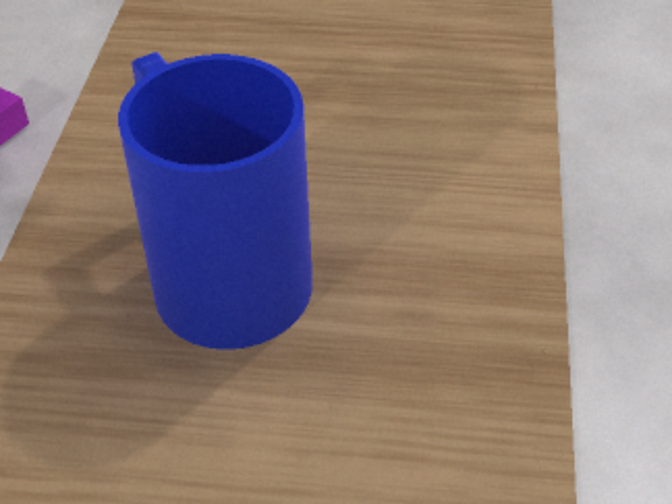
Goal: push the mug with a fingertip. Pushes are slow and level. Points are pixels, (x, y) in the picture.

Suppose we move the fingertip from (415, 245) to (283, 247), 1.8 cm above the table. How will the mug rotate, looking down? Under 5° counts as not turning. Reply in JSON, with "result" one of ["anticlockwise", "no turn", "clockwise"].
{"result": "no turn"}
